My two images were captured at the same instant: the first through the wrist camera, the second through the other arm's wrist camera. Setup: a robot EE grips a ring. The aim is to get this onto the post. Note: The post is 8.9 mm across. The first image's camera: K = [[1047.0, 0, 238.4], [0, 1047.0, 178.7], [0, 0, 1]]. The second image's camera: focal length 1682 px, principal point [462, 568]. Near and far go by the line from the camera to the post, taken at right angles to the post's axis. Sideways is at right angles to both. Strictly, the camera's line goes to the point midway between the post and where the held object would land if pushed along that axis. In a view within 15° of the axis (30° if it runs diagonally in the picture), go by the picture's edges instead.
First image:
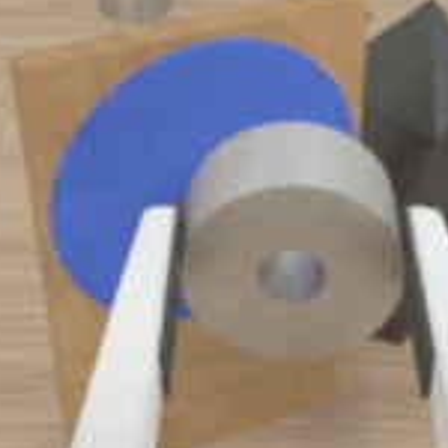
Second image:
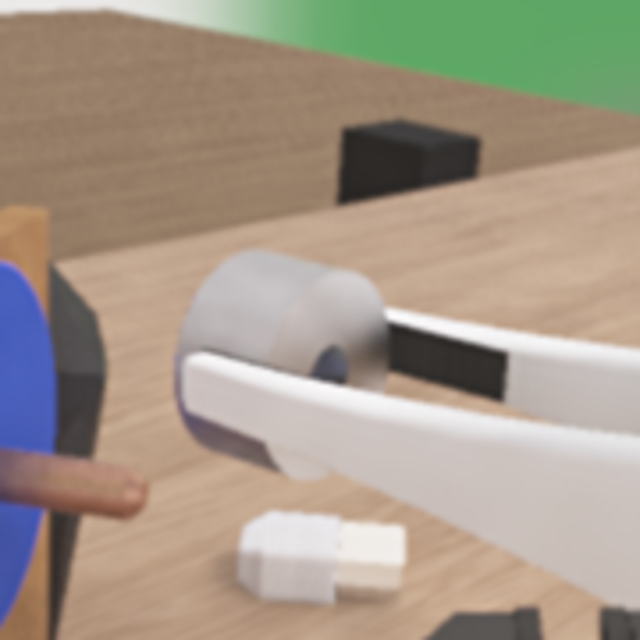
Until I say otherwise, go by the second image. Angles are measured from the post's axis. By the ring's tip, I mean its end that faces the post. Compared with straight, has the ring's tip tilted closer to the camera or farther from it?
Farther from the camera.

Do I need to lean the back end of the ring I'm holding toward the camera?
No.

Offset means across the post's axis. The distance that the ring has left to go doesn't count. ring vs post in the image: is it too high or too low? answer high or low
high

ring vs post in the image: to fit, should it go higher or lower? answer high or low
low

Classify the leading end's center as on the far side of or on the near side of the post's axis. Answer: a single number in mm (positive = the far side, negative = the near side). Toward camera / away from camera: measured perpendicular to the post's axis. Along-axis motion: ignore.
-11

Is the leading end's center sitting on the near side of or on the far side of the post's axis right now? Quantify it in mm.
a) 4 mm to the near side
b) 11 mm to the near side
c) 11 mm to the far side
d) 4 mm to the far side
b

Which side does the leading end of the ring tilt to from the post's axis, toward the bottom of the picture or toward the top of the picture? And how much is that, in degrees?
8° up
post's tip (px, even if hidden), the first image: [258, 278]
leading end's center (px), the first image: [290, 209]
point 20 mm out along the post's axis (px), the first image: [310, 350]
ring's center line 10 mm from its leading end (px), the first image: [291, 249]
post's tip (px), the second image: [144, 495]
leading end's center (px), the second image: [242, 352]
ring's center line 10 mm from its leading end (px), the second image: [294, 367]
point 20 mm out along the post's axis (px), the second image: [266, 513]
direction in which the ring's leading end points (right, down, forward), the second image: [-0.84, -0.28, 0.47]
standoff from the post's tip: 15 mm
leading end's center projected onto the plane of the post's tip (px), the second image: [144, 339]
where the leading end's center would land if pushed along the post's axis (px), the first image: [248, 157]

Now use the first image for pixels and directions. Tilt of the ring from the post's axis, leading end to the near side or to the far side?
far side

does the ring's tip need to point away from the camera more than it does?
no
